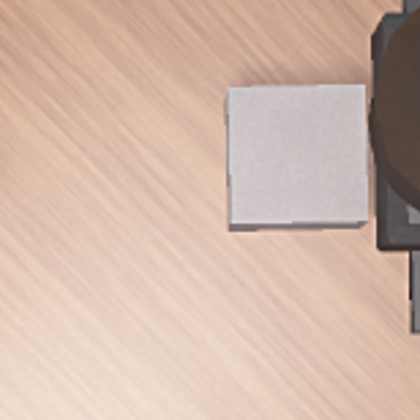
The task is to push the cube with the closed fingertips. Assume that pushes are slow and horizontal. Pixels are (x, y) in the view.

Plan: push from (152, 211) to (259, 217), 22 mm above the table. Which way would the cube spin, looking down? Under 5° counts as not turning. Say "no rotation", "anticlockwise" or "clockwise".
anticlockwise
